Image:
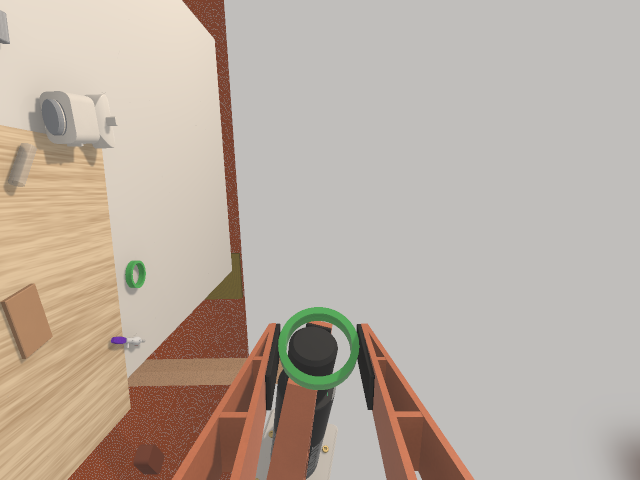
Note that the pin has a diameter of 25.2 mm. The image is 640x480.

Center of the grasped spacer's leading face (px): [318, 350]
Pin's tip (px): [314, 343]
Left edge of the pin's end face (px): [293, 339]
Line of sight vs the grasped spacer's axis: 22°
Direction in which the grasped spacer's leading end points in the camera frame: [-0.02, 0.63, 0.77]
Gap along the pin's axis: 16.4 mm
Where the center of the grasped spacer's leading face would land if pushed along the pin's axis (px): [314, 372]
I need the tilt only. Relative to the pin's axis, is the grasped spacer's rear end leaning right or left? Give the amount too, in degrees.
3° left
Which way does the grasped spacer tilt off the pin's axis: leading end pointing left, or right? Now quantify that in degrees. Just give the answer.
3° right
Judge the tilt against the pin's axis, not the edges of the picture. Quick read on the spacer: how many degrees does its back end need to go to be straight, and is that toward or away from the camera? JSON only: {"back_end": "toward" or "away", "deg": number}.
{"back_end": "away", "deg": 16}
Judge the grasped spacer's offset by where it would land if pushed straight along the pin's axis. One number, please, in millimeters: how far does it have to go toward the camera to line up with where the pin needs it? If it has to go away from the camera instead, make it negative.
-16.8 mm
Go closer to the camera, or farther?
Farther.
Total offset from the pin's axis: 17.1 mm
